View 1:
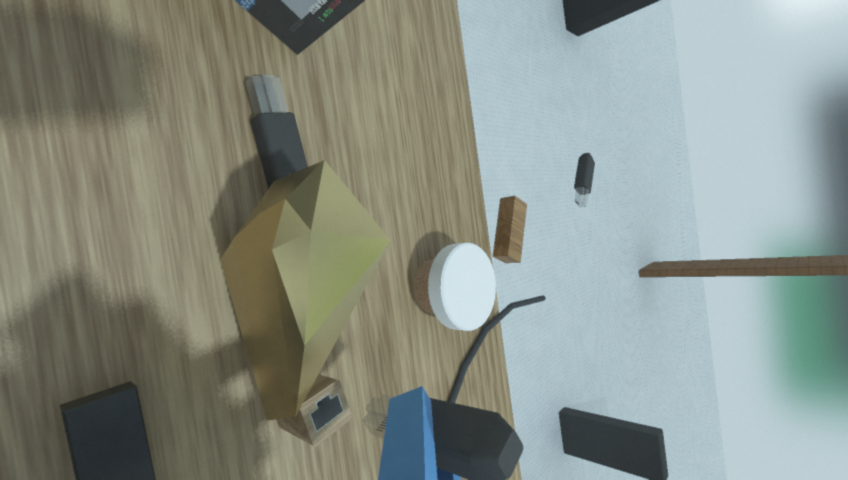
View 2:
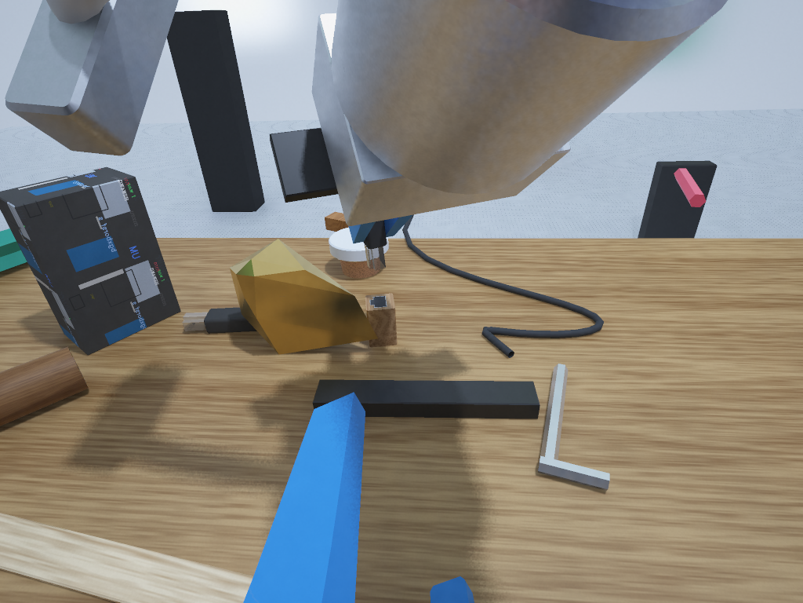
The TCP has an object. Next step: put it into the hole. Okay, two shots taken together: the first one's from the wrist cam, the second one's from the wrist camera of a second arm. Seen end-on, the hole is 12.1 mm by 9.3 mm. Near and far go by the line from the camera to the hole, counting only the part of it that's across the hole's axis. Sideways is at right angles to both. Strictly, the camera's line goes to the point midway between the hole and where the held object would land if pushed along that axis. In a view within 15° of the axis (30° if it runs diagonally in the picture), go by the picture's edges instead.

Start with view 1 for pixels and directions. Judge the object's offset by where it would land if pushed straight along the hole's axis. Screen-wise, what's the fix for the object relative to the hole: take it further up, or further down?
Take it further down on the screen.

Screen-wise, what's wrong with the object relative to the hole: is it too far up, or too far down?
It's too far up on the screen.

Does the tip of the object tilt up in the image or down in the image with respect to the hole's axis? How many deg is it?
down, 2°

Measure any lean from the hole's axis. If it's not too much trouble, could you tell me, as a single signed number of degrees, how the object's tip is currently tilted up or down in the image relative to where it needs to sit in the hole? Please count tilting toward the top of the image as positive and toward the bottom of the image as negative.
-2°

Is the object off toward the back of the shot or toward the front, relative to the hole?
Toward the back

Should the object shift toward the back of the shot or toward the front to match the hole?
Toward the front

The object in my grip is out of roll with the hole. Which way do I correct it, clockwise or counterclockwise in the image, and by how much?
Clockwise, by 14°.

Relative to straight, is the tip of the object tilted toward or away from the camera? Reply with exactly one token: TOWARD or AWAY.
AWAY

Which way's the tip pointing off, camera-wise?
Away from the camera.

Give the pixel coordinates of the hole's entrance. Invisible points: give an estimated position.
(327, 412)

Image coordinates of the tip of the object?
(377, 413)

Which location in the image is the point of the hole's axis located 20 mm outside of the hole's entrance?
(359, 425)

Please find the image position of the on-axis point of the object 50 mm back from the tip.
(493, 448)

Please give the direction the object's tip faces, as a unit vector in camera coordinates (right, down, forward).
[-0.68, 0.13, 0.72]

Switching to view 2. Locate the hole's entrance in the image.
(379, 301)

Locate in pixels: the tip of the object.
(377, 265)

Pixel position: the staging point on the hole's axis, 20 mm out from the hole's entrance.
(377, 272)

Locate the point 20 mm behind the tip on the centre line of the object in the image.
(373, 234)

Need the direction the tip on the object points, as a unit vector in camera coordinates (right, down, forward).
[0.10, 0.84, 0.54]

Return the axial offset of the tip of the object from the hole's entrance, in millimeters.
20.8 mm

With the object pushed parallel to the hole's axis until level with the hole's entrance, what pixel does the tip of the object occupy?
(379, 295)

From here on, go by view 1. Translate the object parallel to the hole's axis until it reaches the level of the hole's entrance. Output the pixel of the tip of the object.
(343, 401)
